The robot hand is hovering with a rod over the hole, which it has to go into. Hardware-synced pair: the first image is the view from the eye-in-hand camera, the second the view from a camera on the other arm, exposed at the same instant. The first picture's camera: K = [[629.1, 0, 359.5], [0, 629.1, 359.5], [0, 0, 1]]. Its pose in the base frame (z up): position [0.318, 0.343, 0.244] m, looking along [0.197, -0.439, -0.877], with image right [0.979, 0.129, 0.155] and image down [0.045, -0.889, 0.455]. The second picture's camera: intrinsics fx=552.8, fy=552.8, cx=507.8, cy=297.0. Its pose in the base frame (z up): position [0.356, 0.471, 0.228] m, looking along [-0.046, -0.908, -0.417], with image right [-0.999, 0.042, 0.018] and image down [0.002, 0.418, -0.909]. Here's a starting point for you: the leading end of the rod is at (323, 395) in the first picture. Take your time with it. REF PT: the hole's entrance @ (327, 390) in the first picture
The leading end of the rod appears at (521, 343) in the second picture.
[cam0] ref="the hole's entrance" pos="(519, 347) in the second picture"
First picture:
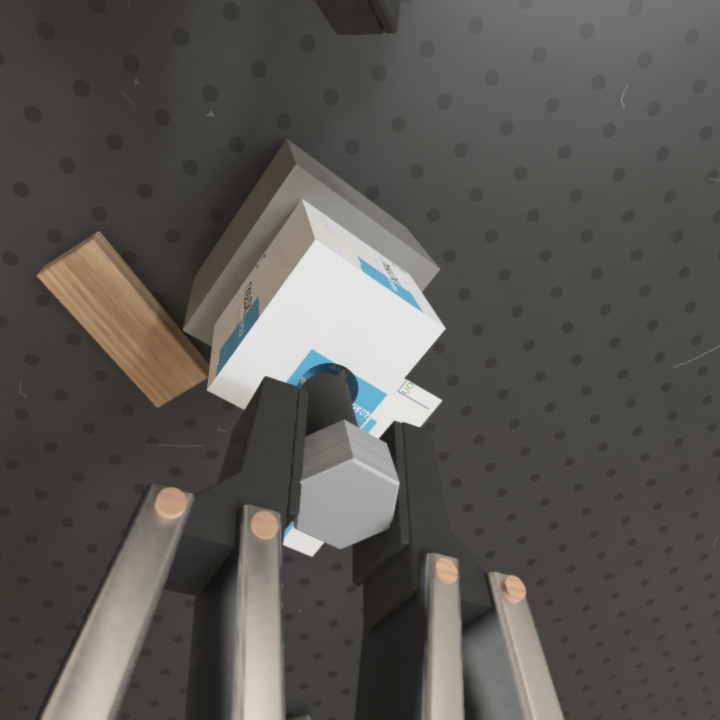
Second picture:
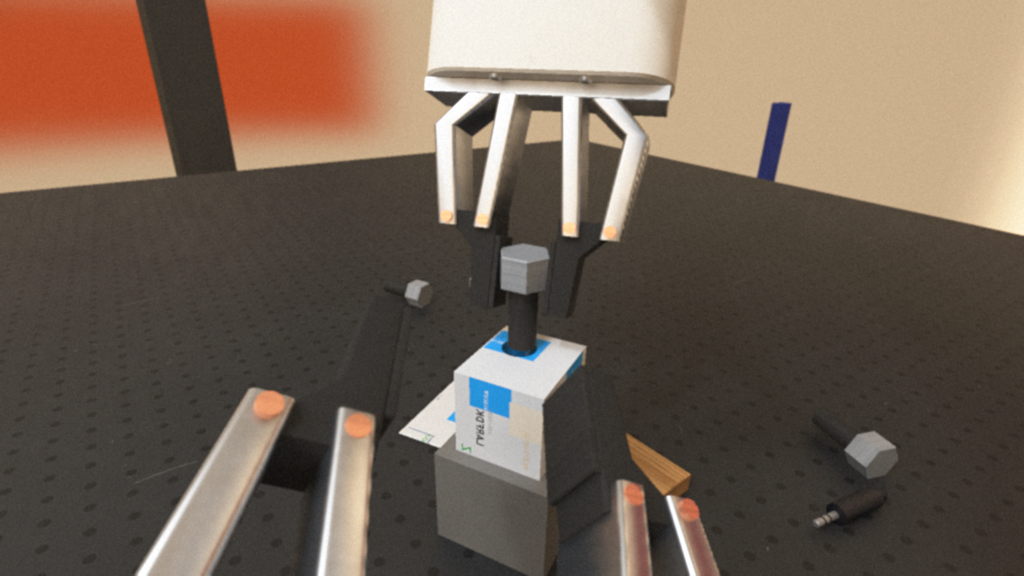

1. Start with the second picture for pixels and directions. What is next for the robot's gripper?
It's lined up and straight, so guide it straight in.
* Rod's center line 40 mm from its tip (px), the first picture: (346, 503)
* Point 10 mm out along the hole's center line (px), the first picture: (332, 412)
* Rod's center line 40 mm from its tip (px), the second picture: (524, 254)
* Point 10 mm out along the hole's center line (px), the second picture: (519, 327)
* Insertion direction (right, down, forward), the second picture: [-0.02, 0.91, 0.42]
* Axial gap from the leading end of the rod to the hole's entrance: 1.7 mm
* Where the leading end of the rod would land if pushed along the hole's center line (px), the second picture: (521, 347)
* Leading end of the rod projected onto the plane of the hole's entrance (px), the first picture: (323, 391)
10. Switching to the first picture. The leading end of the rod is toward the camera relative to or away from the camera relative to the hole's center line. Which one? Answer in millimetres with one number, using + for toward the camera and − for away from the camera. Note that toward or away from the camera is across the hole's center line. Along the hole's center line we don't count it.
0.0
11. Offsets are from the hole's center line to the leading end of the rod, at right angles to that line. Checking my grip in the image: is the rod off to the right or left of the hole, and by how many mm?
Left, 1.2 mm
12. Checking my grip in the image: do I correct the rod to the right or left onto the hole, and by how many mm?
Right, 1.2 mm
